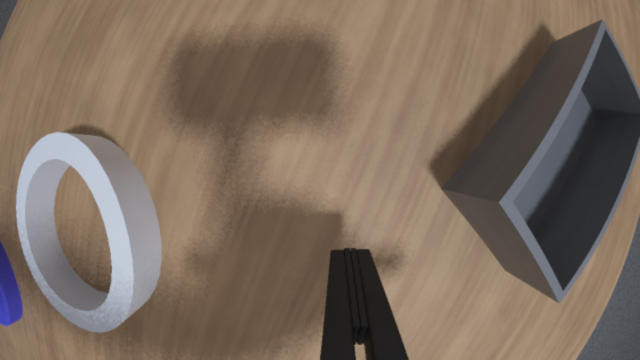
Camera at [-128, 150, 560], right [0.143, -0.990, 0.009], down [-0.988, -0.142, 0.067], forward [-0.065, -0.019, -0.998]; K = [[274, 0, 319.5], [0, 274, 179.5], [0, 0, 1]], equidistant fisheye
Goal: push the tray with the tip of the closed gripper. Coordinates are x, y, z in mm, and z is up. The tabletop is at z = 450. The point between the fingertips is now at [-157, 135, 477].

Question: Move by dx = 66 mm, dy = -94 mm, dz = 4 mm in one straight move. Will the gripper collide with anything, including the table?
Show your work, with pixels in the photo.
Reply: Path of the gripper's tip: [349, 258] to [578, 118]
Height above the table: 27 mm to 31 mm
After 42 mm, a finger hits the tray at [490, 199].
Answer: Yes.
